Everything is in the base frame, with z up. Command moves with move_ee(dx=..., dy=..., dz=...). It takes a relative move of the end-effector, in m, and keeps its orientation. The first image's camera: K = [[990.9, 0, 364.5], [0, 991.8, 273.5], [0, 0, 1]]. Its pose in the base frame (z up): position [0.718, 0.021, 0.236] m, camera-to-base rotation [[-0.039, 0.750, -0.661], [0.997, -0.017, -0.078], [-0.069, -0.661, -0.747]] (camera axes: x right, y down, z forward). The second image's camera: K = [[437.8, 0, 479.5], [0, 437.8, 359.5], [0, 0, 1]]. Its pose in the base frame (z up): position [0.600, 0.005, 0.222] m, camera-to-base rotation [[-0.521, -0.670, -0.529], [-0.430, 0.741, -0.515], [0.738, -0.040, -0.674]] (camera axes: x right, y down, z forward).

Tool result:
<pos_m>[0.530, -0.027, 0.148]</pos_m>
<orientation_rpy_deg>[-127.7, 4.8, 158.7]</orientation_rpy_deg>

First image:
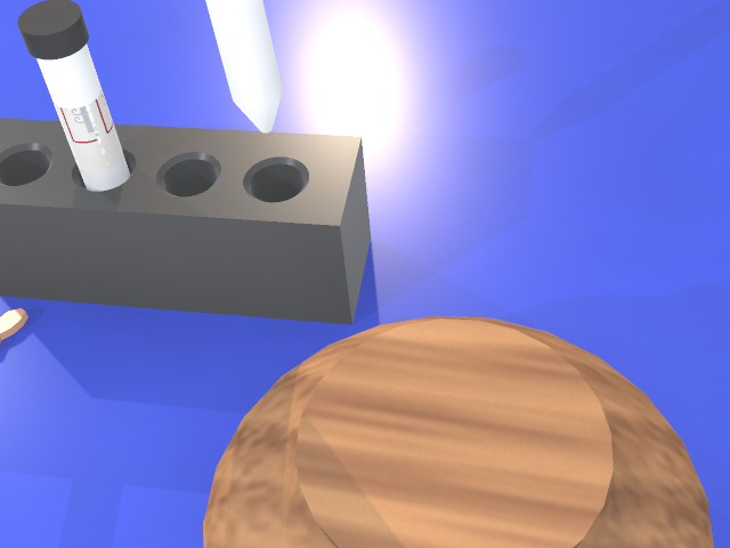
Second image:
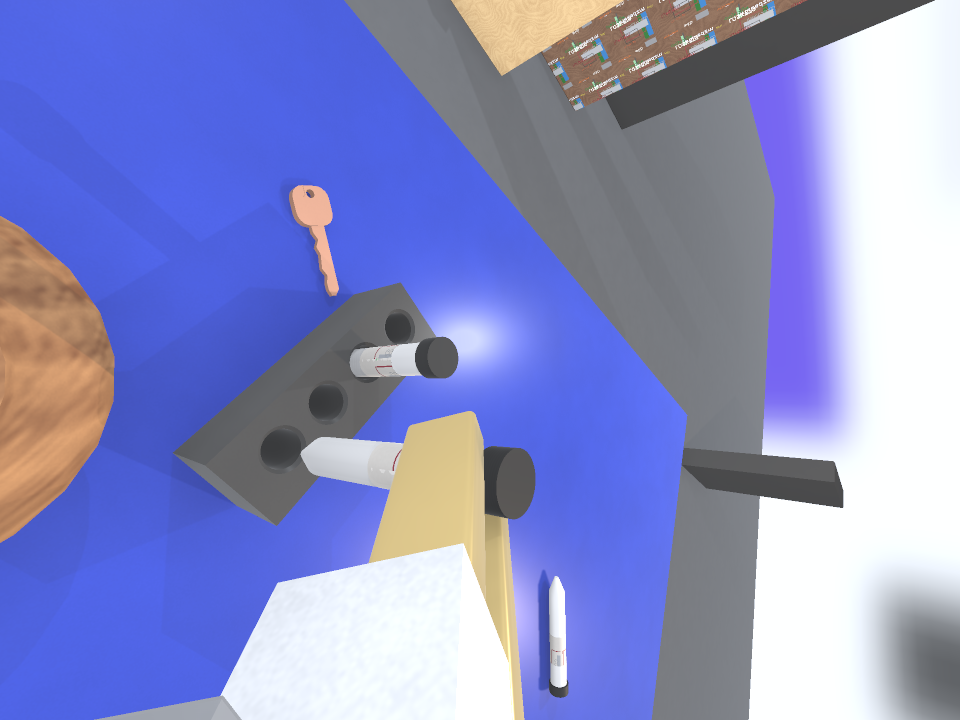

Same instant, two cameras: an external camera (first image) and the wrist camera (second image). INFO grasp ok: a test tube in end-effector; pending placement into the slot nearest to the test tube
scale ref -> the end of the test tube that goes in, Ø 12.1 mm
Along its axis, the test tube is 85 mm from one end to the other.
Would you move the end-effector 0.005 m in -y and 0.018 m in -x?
move_ee(dx=-0.018, dy=-0.005, dz=0.000)

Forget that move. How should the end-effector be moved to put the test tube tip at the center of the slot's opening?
move_ee(dx=0.000, dy=0.000, dz=-0.017)
